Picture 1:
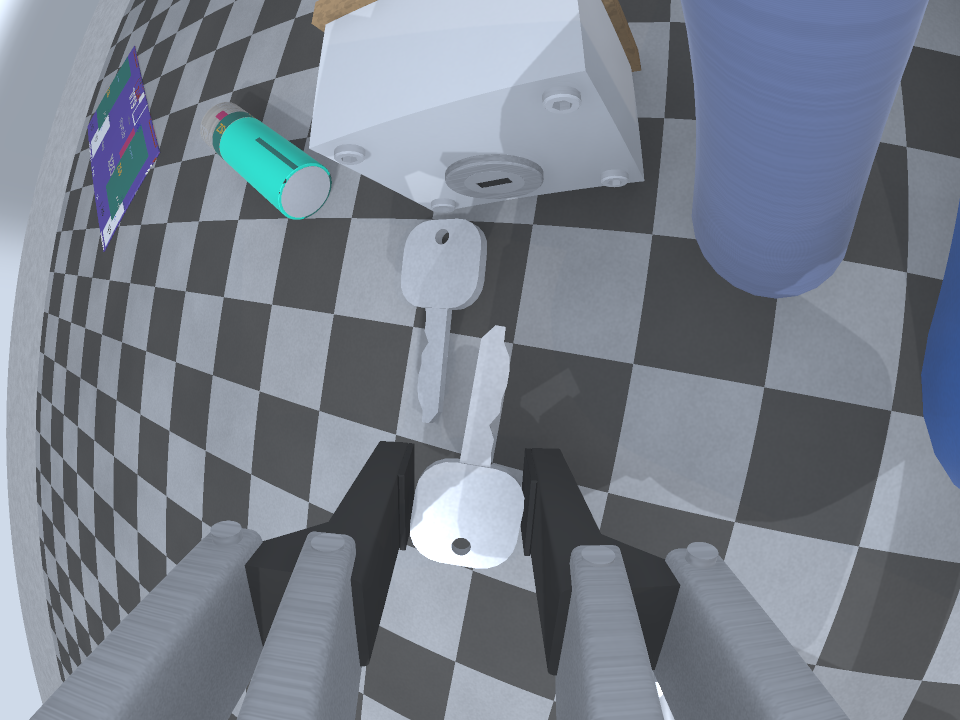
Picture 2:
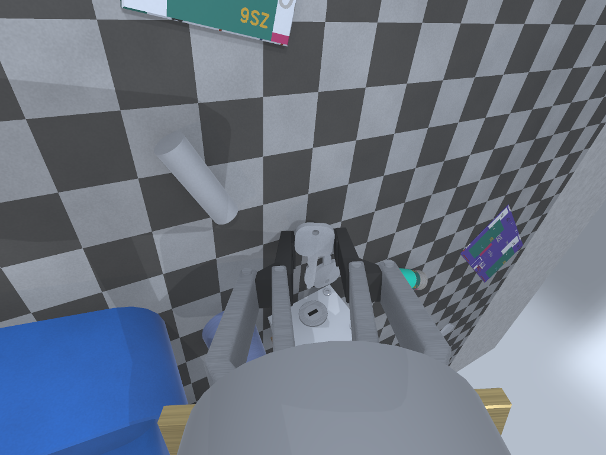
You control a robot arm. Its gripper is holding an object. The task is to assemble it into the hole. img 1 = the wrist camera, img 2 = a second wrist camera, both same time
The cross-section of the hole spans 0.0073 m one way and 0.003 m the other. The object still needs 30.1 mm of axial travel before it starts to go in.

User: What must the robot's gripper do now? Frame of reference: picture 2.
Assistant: Swing the object's rear end 10° to the left and 6° toward the viewer, pivoting on its tip. Roll it 28° anticlockwise, as seen from its rear end. Shift the object 0.9 mm to the right. Then guide it straight in.
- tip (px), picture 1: (500, 326)
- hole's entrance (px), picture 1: (494, 182)
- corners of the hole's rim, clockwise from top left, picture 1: (475, 183), (507, 177), (513, 182), (482, 188)
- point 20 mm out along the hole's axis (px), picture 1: (495, 276)
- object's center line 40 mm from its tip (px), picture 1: (465, 519)
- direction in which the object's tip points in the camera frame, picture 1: [0.17, -0.98, -0.05]
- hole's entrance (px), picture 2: (313, 312)
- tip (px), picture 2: (308, 287)
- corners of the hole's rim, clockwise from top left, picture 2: (307, 313), (316, 308), (318, 311), (309, 316)
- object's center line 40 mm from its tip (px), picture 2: (314, 238)
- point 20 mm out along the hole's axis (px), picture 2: (310, 295)
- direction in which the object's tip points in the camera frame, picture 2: [-0.08, 0.80, 0.60]
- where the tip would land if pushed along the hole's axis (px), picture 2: (311, 313)
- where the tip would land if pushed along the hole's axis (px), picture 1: (498, 181)
